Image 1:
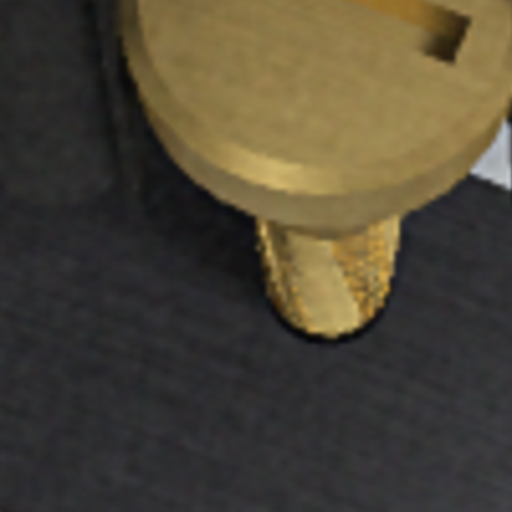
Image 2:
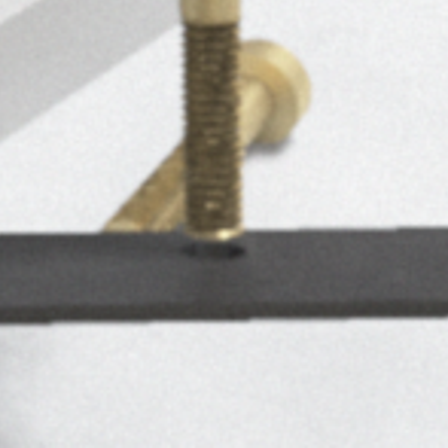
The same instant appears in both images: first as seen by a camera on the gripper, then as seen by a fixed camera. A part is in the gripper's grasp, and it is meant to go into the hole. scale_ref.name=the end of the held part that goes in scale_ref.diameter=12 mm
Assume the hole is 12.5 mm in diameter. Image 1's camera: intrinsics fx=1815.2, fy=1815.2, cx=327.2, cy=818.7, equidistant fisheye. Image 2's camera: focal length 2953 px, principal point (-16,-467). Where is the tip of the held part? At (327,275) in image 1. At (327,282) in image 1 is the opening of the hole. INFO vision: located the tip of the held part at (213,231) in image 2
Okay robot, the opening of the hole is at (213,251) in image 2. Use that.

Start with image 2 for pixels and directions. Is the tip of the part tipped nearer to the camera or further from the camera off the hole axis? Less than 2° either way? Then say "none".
none

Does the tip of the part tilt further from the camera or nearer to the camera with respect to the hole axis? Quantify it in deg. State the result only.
0.0°

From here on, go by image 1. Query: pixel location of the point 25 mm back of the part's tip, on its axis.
(327,212)

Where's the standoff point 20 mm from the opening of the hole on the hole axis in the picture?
(327,236)

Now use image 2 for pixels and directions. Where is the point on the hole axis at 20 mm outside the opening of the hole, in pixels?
(212,143)

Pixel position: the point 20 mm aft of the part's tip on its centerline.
(212,123)

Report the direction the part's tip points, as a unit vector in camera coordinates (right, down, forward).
[0.01, 1.00, 0.03]

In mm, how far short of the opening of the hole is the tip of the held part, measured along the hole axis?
3.8 mm

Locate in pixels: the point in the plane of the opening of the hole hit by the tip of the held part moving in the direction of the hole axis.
(213,251)

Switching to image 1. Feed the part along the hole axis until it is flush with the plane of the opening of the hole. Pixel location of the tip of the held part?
(327,282)

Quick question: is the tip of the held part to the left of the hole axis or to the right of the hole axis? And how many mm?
0.0 mm
